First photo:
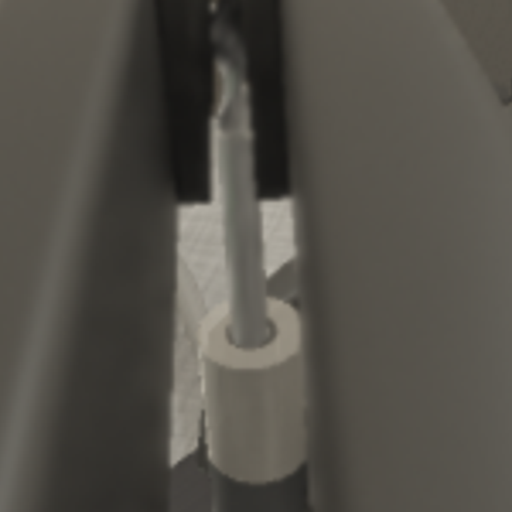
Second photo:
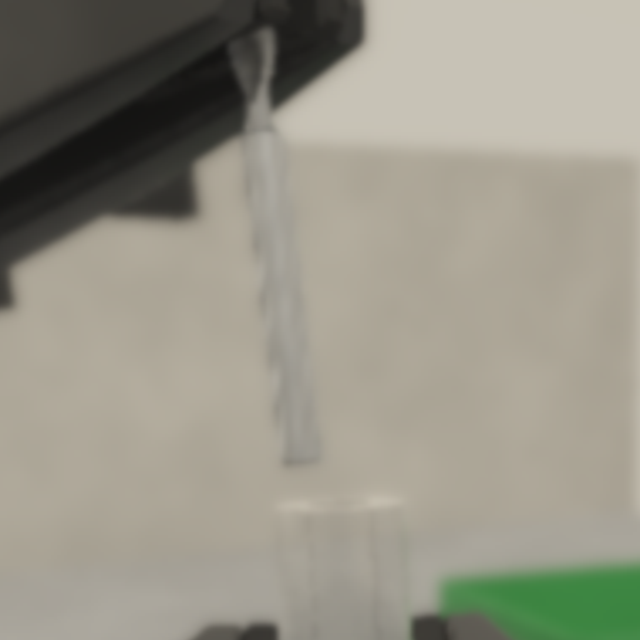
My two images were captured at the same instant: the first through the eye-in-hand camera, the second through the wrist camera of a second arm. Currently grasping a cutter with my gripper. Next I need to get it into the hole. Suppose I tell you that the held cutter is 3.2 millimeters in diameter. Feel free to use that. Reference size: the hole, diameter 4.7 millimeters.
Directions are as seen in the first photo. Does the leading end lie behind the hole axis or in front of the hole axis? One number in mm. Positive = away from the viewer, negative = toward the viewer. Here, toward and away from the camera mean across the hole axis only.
-4

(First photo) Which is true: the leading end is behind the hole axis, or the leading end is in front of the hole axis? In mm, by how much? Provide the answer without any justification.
In front, 4 mm

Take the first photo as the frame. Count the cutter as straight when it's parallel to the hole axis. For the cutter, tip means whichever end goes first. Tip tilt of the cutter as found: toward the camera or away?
As found, the tip is tilted 4° away from the camera.

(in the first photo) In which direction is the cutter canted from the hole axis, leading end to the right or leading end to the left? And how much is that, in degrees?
0°
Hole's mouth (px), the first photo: x=251, y=331
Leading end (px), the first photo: x=250, y=336
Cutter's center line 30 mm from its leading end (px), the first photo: x=230, y=42
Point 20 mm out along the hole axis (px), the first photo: x=237, y=141
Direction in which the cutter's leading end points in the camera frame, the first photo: [0.03, 0.84, 0.54]
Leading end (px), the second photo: x=302, y=464
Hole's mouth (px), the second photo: x=339, y=503
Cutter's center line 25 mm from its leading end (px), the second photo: x=257, y=91
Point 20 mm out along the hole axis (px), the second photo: x=322, y=202
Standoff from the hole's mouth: 3 mm
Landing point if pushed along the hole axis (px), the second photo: x=304, y=501
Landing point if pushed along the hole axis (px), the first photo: x=252, y=360
